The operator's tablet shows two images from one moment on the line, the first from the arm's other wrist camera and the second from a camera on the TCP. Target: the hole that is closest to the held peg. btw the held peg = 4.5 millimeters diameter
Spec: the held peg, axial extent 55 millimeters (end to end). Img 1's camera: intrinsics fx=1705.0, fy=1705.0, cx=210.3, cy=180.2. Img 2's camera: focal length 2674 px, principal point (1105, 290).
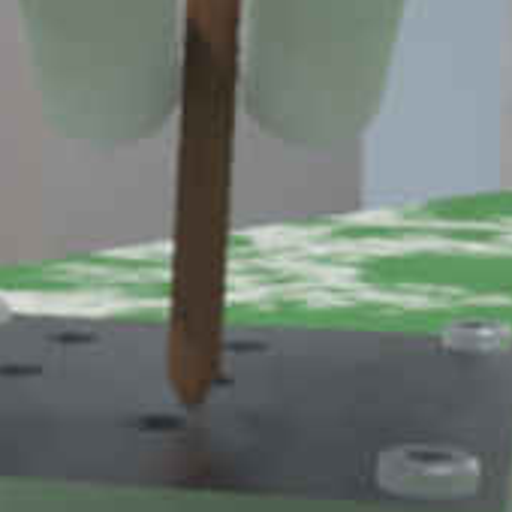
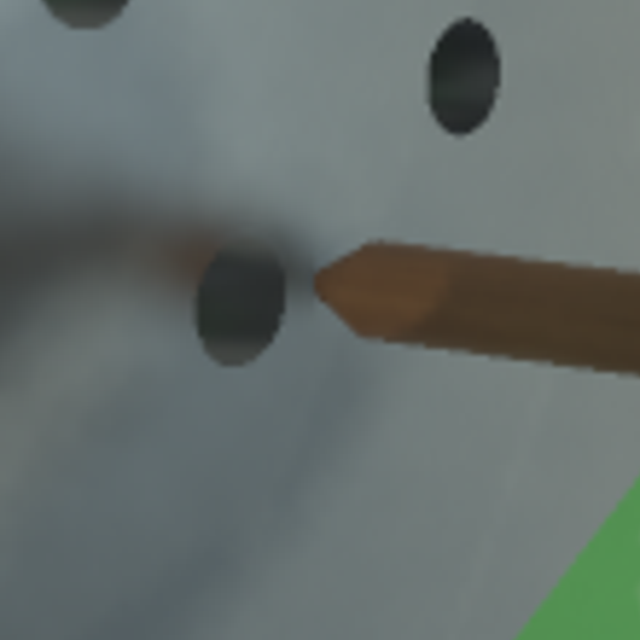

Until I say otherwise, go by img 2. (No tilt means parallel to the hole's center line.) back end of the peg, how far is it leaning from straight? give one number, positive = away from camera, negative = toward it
+4°
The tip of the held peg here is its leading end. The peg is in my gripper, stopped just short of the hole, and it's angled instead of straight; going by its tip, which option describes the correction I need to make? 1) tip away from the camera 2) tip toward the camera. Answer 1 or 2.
1
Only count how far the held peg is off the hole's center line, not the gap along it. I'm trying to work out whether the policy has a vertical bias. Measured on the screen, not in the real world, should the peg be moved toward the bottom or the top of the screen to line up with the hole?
Bottom
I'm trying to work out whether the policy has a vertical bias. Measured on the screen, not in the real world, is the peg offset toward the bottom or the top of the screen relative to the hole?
Top
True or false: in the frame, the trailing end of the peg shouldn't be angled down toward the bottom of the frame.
False
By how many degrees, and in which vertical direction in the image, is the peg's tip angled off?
2° down
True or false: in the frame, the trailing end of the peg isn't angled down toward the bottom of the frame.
True
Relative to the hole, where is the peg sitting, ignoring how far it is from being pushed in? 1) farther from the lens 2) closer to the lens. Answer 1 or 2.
1
